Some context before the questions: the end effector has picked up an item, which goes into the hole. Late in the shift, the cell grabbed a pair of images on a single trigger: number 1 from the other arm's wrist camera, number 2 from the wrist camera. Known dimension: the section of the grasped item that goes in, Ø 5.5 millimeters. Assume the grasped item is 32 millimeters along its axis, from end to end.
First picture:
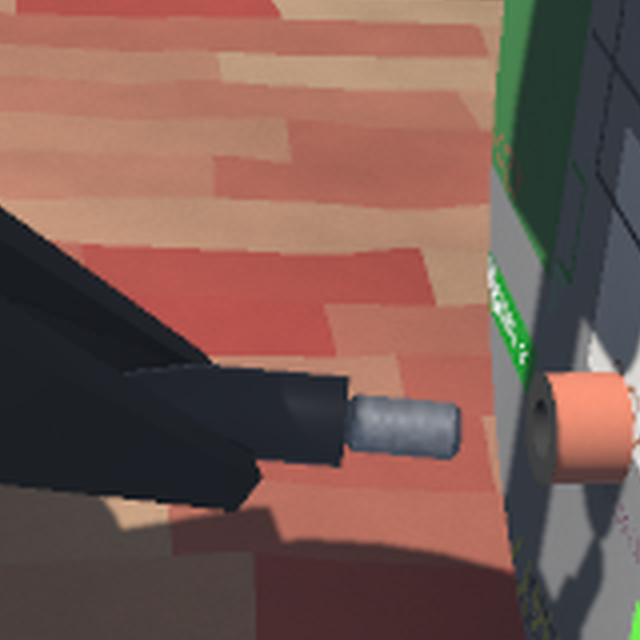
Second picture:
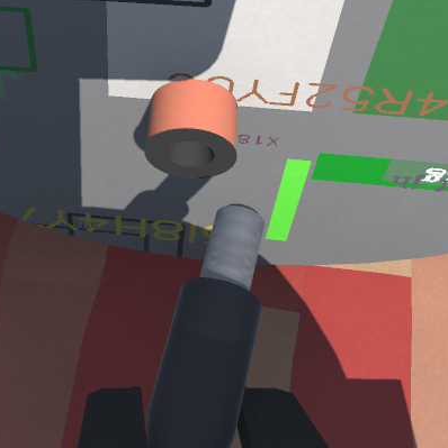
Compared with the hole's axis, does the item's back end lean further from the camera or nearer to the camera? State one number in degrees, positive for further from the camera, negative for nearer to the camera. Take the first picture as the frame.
8

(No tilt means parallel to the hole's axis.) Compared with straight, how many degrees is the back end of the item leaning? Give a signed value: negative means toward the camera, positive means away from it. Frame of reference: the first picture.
+8°

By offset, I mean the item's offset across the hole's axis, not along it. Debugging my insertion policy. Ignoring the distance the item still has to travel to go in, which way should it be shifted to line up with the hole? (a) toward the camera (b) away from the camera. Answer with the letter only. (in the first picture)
b

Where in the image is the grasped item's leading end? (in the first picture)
[460, 432]

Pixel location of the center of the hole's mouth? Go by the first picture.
[541, 429]

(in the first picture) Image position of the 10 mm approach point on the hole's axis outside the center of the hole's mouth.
[443, 430]

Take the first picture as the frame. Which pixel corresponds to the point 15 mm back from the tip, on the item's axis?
[303, 418]

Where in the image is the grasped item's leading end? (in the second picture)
[241, 212]

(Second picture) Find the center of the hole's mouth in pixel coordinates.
[190, 154]

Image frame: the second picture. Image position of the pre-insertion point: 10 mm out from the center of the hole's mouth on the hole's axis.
[185, 224]

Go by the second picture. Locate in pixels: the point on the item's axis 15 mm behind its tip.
[212, 331]

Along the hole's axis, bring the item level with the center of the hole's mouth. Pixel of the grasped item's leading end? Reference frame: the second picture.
[243, 140]

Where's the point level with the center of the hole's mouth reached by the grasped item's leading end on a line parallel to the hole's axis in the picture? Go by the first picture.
[562, 430]
